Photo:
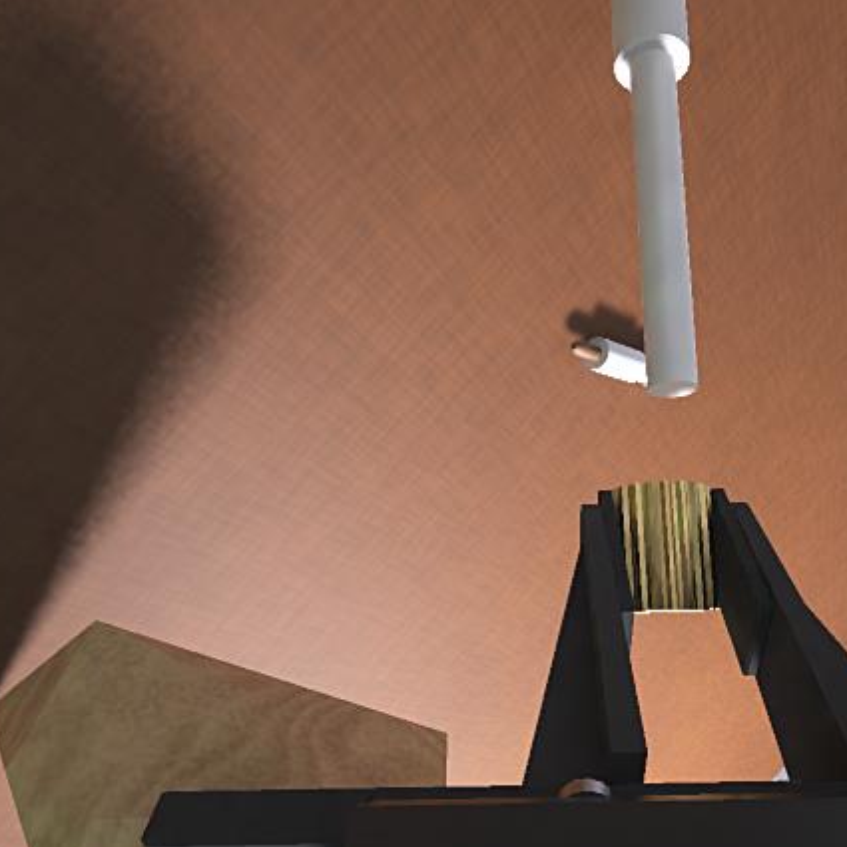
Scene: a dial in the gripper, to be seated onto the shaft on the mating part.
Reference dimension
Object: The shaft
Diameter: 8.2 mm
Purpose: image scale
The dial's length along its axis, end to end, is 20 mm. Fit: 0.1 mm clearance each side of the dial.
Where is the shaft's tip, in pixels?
[672, 389]
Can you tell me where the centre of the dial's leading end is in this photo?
[658, 490]
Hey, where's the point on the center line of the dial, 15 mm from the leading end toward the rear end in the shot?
[664, 581]
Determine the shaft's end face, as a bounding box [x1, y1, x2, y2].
[647, 380, 698, 397]
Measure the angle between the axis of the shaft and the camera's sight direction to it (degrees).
71 degrees
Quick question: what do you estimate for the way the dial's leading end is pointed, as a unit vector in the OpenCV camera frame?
[-0.03, -0.98, 0.19]
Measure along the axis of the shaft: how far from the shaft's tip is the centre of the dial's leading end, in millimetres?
15.4 mm
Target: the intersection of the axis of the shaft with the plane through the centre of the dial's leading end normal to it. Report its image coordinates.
[678, 482]
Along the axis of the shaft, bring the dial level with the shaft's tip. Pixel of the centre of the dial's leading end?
[652, 401]
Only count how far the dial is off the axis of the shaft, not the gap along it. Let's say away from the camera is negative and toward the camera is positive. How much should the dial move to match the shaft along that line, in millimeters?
+5.3 mm
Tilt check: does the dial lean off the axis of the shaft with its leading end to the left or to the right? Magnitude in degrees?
0 degrees
